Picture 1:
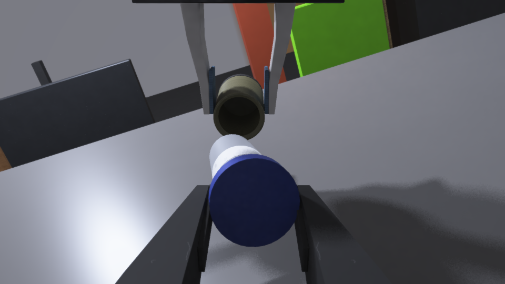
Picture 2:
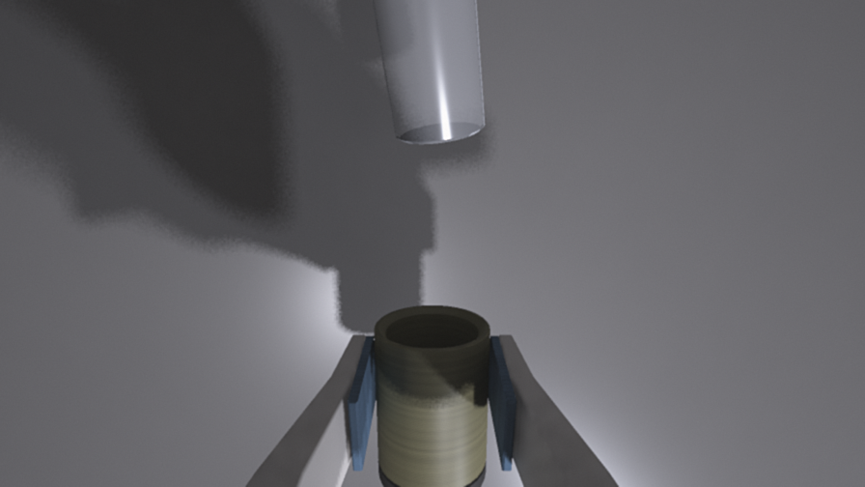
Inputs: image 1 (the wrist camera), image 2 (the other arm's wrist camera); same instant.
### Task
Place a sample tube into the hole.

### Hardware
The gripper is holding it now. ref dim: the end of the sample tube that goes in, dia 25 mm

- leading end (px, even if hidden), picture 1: (232, 156)
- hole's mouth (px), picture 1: (239, 117)
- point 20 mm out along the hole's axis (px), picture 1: (238, 129)
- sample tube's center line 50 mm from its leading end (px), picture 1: (241, 174)
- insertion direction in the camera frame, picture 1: [0.00, -0.40, 0.91]
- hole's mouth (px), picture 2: (432, 324)
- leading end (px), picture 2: (439, 132)
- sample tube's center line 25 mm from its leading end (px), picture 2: (427, 32)
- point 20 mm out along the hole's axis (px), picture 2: (432, 260)
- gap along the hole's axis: 56.1 mm
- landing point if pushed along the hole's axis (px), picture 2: (439, 322)
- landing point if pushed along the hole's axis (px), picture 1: (235, 120)
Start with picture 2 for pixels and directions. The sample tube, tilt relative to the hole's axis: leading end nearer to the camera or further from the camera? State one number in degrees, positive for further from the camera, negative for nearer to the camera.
+17
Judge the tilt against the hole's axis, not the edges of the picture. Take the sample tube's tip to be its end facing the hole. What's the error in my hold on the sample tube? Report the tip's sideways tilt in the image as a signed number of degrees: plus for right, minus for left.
7°
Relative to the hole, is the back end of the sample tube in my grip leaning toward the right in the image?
No
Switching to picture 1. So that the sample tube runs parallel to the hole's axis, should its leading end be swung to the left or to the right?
right
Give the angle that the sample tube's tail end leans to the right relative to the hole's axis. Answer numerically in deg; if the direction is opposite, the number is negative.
+6
